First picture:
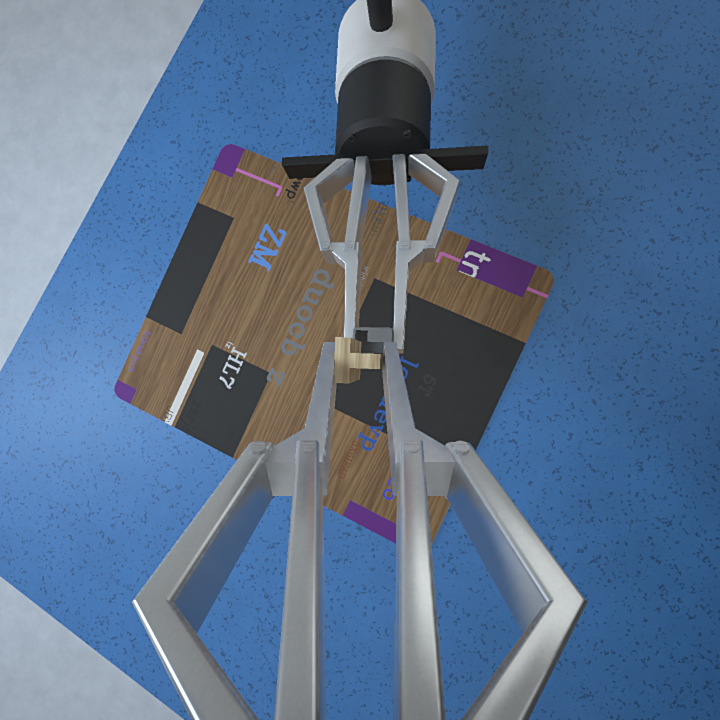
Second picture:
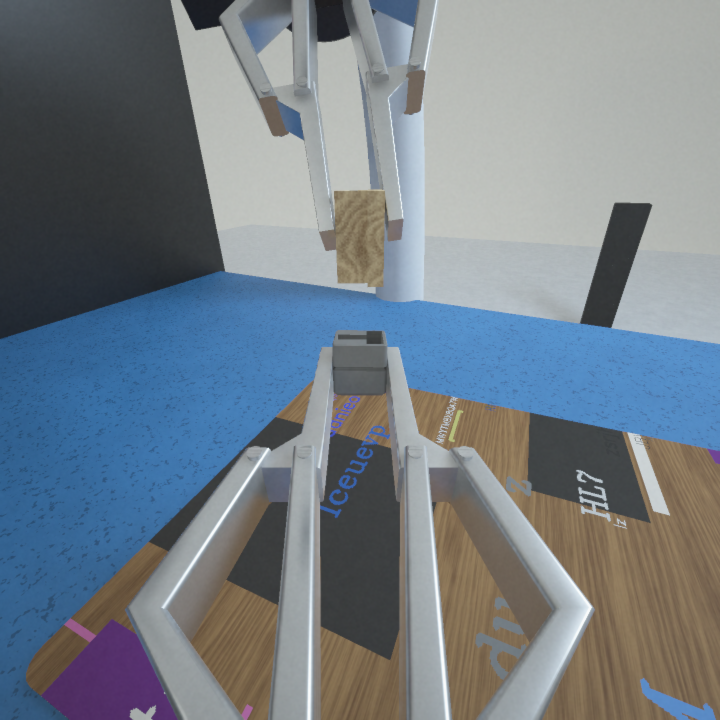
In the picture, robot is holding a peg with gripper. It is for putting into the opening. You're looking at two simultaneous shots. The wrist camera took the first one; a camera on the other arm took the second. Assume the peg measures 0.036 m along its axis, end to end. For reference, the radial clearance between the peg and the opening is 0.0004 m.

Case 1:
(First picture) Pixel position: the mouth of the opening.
[372, 347]
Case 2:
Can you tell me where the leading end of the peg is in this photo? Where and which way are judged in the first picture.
[366, 360]
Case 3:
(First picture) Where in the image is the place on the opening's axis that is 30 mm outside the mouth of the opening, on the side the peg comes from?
[365, 352]
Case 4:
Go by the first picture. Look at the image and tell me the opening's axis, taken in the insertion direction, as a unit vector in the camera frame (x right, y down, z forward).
[0.15, -0.10, 0.98]
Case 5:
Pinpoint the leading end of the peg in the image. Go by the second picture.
[360, 281]
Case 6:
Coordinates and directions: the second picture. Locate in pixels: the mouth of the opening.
[360, 337]
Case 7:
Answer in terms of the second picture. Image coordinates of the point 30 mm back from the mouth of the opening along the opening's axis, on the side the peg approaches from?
[360, 267]
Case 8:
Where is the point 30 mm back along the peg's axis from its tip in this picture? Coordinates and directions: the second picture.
[359, 206]
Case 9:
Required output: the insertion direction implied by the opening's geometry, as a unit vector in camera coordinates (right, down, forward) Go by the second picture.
[0.00, 0.94, 0.35]
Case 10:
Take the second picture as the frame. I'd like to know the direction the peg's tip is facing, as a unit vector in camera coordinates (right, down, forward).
[0.01, 0.90, 0.44]
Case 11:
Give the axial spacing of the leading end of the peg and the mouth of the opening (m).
0.0237 m
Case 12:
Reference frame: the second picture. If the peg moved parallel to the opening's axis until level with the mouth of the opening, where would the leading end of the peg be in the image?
[360, 333]
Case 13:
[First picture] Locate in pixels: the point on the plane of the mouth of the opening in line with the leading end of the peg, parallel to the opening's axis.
[372, 356]
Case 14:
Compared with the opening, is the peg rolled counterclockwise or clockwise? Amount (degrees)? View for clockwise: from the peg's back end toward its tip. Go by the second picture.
0 deg
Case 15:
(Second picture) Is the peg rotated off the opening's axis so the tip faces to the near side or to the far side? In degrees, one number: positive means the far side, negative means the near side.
6
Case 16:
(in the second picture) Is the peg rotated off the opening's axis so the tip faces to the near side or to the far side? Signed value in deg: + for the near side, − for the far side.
-6
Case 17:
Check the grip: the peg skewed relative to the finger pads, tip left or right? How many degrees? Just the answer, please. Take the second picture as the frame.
left, 8 deg
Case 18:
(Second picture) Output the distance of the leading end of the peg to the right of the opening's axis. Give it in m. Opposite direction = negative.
-0.0001
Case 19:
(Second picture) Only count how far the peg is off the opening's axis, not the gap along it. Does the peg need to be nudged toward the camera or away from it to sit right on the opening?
Toward it
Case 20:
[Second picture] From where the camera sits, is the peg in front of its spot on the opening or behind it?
behind
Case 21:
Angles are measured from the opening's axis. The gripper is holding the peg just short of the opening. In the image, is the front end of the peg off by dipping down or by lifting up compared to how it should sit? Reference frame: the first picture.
down
